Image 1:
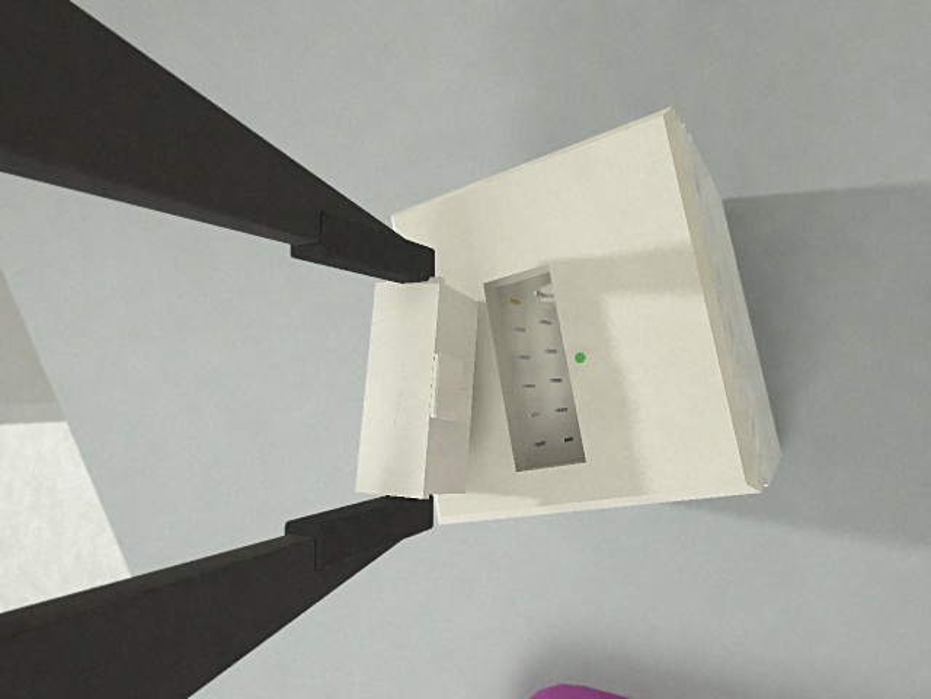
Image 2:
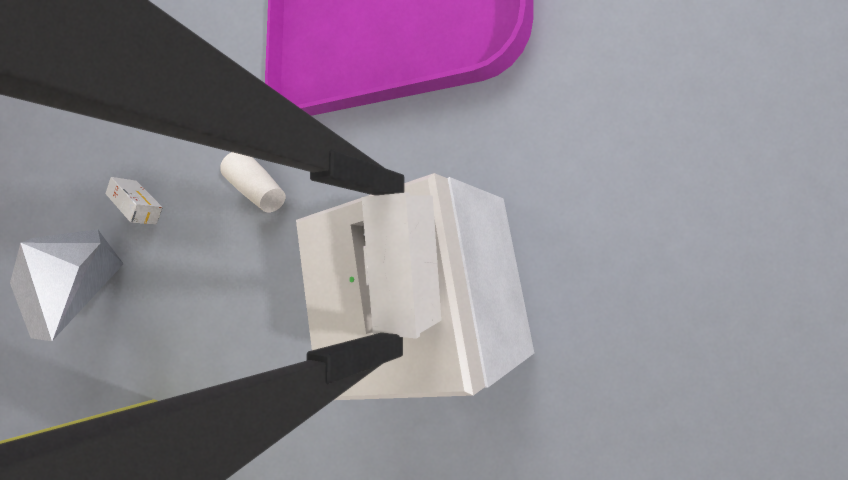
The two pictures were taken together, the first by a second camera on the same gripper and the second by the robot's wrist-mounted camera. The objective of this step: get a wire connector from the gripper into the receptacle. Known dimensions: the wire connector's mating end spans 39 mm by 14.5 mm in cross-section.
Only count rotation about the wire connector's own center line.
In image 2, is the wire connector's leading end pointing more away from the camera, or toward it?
away
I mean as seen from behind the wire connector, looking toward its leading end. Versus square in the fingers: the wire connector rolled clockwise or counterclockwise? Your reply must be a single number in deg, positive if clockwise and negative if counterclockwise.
0
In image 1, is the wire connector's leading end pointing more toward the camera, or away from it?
away
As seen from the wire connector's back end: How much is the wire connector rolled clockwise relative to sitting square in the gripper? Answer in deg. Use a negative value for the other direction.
0
